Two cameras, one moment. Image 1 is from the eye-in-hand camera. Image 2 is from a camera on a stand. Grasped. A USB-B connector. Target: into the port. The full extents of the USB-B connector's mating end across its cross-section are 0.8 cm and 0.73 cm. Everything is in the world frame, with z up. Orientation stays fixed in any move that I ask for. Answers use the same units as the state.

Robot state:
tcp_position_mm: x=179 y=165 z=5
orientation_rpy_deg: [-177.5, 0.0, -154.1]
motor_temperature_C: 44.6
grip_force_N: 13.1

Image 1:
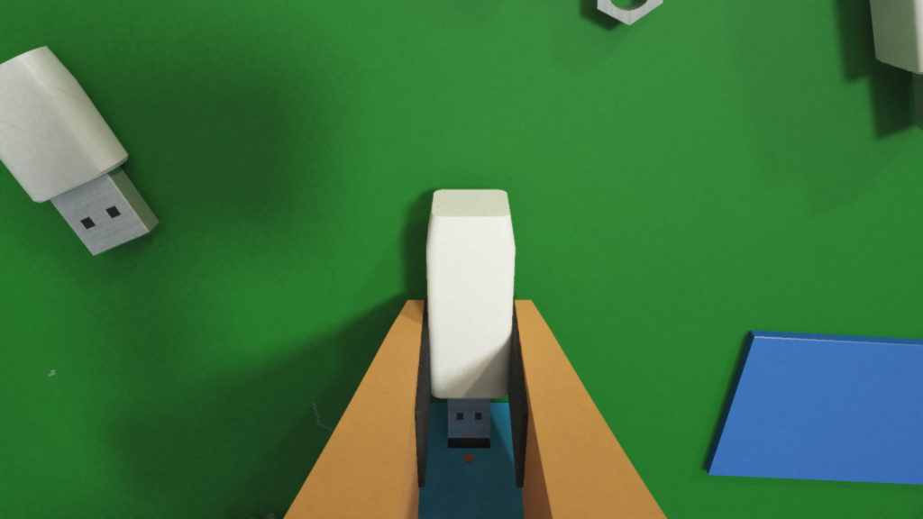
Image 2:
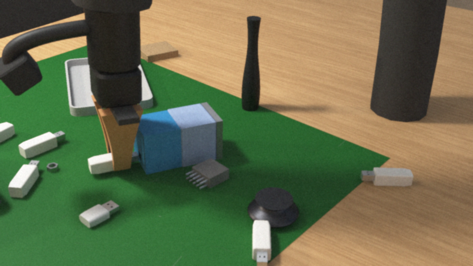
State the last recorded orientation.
[-177.5, 0.0, -154.1]
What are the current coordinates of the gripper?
x=179 y=165 z=5
